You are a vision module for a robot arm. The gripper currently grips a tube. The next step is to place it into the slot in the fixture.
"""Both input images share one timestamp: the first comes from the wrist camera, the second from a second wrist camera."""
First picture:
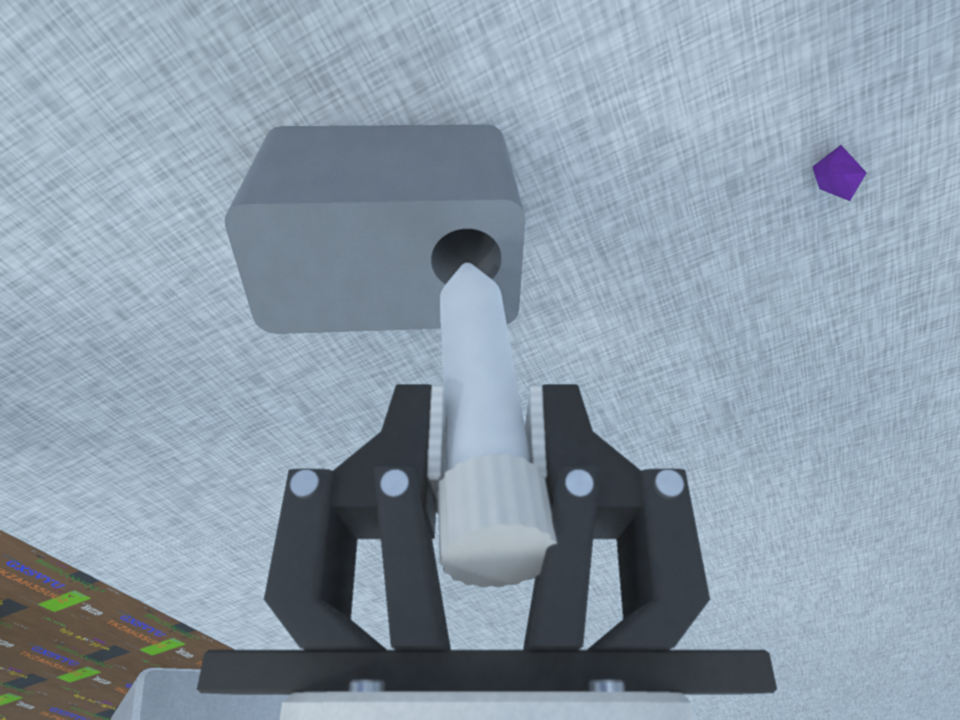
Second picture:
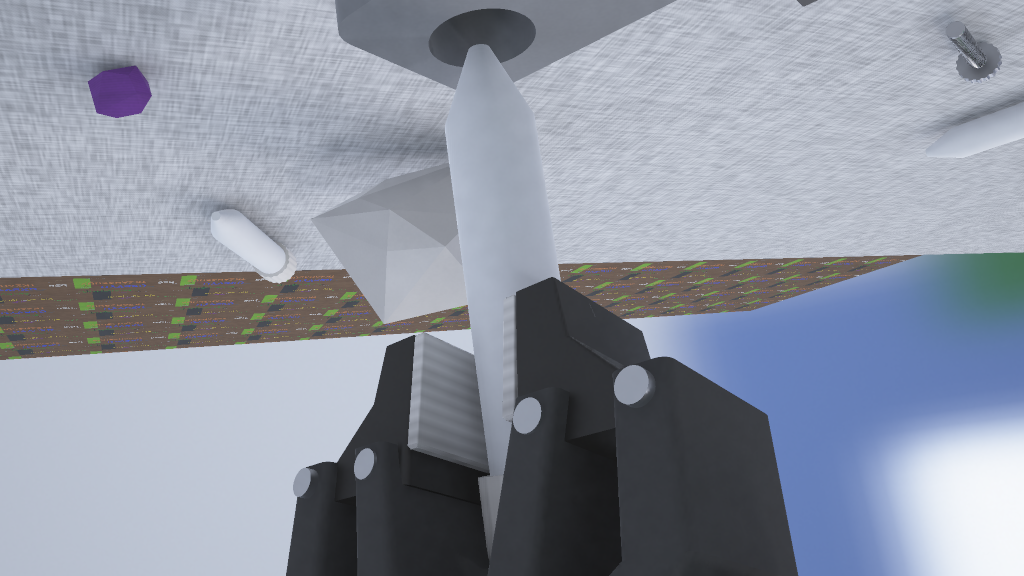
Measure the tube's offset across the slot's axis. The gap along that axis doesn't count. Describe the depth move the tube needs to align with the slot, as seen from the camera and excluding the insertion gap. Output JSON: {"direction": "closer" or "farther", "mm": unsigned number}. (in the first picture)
{"direction": "closer", "mm": 1}
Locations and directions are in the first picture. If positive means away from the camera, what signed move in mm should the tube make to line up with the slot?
-1 mm
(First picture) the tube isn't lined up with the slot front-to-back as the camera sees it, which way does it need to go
forward, toward the camera
